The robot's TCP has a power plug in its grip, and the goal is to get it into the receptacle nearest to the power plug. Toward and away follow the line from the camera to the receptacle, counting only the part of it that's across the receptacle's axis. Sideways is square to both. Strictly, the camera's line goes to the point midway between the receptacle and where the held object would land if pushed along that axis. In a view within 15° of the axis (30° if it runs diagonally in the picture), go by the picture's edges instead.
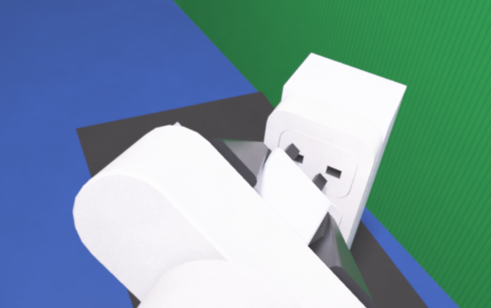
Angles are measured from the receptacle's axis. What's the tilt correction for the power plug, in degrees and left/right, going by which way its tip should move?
2° left
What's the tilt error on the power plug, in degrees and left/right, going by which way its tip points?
2° right
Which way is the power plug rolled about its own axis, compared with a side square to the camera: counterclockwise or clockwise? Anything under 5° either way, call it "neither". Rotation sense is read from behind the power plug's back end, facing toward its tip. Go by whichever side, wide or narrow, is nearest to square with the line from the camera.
clockwise
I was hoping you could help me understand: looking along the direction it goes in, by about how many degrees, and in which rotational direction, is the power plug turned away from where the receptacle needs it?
34° clockwise
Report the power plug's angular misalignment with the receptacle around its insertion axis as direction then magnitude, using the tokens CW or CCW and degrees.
CW 34
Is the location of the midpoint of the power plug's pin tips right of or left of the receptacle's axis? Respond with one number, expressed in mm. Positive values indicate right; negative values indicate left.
-3
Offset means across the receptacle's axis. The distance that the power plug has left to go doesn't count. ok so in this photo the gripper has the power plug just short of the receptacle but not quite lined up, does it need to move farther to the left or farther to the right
farther to the right
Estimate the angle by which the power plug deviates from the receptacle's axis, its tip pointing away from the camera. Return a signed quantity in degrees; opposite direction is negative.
-2
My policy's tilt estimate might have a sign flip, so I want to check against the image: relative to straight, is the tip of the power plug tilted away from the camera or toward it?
The tip is tilted toward the camera.
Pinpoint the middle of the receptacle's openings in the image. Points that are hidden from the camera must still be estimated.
[314, 164]
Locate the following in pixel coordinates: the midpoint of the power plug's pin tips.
[308, 162]
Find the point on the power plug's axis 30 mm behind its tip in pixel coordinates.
[283, 199]
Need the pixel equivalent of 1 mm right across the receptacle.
1.9
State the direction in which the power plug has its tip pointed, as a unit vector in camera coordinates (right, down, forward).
[0.44, -0.53, 0.73]
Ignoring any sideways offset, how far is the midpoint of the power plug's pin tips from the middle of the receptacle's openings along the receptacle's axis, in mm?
2 mm
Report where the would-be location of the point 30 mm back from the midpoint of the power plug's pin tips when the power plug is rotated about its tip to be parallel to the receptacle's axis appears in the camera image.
[285, 199]
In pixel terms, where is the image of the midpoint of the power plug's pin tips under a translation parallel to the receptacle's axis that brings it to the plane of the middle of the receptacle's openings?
[309, 160]
